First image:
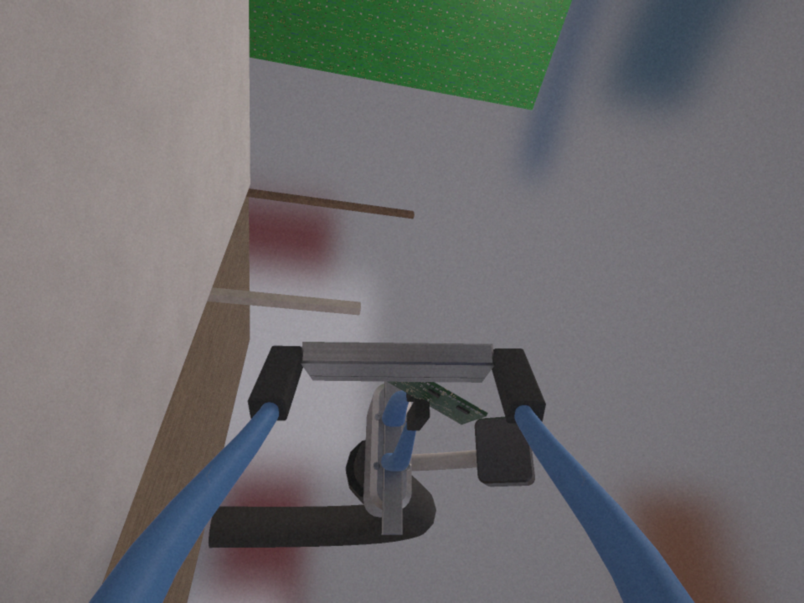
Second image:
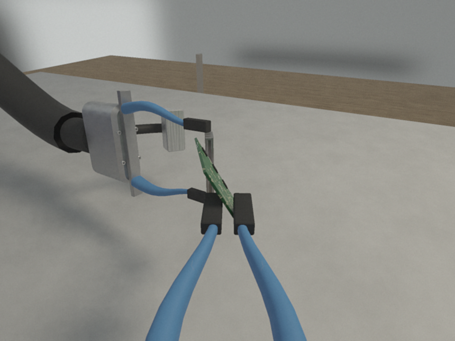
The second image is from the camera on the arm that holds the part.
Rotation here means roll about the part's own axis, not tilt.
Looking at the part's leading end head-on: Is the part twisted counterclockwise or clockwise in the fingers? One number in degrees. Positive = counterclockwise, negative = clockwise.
-29
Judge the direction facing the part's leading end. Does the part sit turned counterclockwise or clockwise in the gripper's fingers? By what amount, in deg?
clockwise, 29°
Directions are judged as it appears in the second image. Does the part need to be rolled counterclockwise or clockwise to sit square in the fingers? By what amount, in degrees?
clockwise, 29°
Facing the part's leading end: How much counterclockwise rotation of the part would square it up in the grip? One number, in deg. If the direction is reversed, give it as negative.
+29
